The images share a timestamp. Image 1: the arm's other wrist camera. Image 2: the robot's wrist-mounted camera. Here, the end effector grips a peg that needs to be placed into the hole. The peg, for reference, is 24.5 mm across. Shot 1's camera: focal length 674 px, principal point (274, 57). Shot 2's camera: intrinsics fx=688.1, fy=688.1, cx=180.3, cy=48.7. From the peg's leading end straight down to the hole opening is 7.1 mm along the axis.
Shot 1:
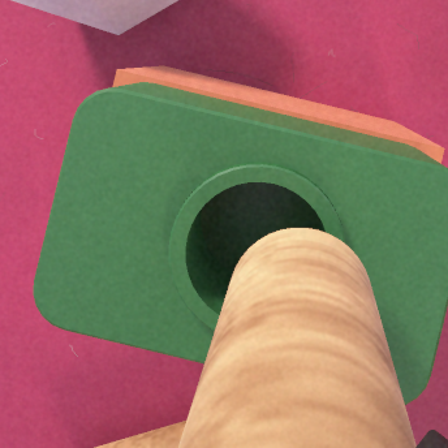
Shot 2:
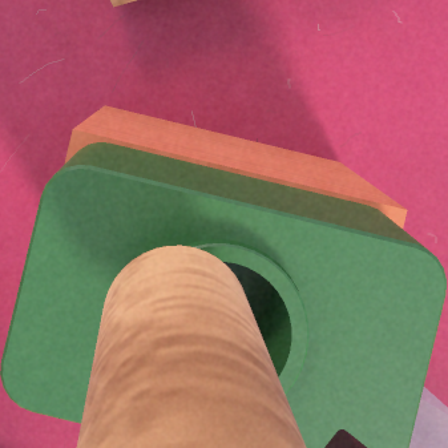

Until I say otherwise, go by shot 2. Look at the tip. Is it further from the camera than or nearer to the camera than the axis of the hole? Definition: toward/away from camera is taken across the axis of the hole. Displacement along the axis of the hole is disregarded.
Nearer

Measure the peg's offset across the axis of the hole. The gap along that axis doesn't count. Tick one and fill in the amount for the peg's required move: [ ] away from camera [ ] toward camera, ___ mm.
Away from camera, 6.1 mm

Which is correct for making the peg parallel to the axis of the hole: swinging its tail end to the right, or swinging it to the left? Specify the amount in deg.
2.5 degrees left

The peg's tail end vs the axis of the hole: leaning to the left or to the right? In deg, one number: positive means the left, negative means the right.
-2.5

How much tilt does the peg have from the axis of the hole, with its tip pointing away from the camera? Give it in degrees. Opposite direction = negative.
0.7
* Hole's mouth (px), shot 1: (257, 253)
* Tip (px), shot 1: (300, 299)
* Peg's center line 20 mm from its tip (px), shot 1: (299, 352)
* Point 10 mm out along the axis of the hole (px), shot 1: (255, 271)
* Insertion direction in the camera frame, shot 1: [0.00, 0.00, 1.00]
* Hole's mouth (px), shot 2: (218, 335)
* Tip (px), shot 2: (175, 319)
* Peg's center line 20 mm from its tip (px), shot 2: (181, 373)
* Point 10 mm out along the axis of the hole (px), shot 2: (221, 360)
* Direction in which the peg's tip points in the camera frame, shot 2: [-0.04, 0.01, 1.00]
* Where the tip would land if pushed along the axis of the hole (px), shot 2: (176, 303)
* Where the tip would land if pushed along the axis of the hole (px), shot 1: (298, 284)

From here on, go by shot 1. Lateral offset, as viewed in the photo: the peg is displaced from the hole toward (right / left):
Right

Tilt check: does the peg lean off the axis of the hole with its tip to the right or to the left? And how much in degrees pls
2.5 degrees right
